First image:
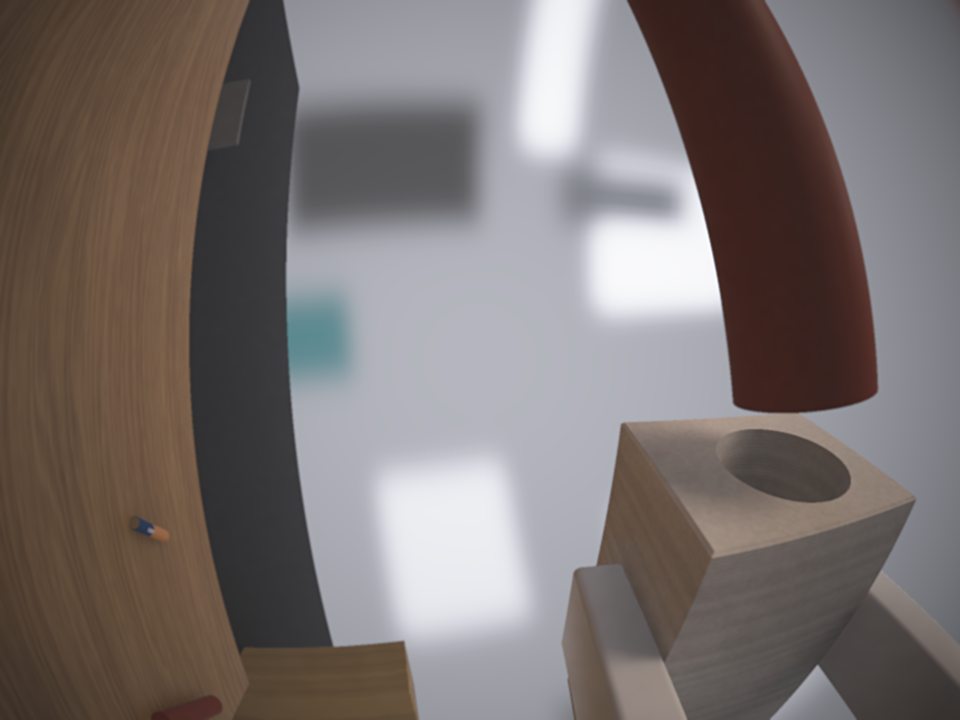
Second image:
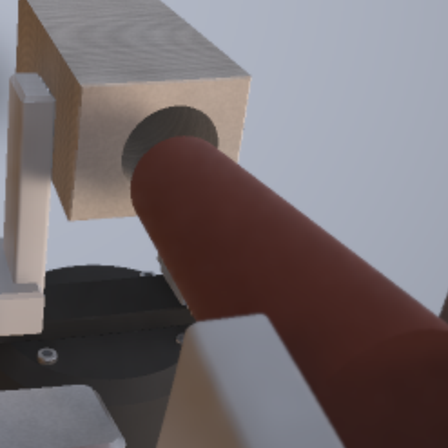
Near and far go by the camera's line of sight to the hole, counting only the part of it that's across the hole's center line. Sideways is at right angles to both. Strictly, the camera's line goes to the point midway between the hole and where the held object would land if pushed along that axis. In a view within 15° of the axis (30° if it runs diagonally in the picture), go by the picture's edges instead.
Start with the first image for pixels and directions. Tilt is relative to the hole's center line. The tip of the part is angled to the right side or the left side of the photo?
It is angled to the right side.
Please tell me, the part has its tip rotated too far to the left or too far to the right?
Too far to the right.
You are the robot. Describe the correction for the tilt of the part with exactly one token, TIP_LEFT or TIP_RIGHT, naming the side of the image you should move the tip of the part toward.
TIP_LEFT
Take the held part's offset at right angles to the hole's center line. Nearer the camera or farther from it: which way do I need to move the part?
Farther from it.
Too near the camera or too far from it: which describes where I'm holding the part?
Too near the camera.
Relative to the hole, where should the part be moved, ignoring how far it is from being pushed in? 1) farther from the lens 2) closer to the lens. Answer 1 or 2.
1
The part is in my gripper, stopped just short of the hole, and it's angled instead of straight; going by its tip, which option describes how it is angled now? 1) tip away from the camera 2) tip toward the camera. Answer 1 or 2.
2
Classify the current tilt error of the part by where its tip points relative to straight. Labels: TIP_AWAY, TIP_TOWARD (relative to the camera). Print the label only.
TIP_TOWARD
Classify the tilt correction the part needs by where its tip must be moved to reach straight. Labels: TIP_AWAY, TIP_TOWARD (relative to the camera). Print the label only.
TIP_AWAY
